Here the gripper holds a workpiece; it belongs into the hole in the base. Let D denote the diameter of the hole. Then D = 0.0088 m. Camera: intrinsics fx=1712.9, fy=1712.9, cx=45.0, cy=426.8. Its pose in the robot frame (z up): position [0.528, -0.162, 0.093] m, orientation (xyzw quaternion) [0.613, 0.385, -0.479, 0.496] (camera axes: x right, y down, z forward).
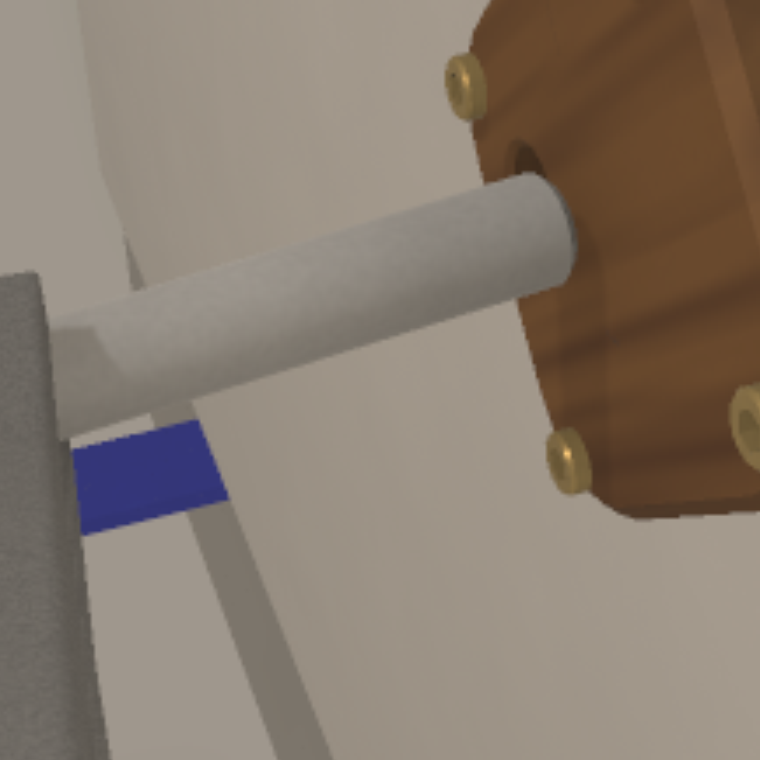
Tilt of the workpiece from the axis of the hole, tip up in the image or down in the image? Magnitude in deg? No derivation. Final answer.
Up, 3.2 degrees
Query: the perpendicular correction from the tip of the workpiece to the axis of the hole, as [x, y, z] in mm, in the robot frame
[-4.5, -8.4, 0.0]
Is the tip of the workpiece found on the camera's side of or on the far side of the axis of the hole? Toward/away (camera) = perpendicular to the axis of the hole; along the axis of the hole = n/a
Camera's side
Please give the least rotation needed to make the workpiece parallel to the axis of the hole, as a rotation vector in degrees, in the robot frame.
[3, -4, 0]
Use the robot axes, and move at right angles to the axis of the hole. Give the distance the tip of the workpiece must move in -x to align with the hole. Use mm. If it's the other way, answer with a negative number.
+4.5
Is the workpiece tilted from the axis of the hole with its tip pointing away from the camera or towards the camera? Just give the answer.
Away
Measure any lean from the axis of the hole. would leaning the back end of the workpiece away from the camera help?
yes
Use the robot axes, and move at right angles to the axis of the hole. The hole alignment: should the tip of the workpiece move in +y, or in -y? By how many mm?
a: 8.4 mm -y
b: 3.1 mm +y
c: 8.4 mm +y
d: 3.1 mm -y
a
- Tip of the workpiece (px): (553, 225)
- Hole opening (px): (529, 201)
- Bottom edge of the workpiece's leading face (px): (565, 270)
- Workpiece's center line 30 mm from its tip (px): (169, 344)
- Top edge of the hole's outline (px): (516, 146)
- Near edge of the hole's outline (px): (548, 196)
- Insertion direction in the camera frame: [0.97, -0.24, 0.05]
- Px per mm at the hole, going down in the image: 12.7
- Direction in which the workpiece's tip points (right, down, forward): [0.95, -0.30, 0.12]
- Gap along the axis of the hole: 2.0 mm
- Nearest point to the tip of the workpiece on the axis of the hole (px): (505, 207)
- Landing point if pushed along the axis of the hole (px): (579, 219)
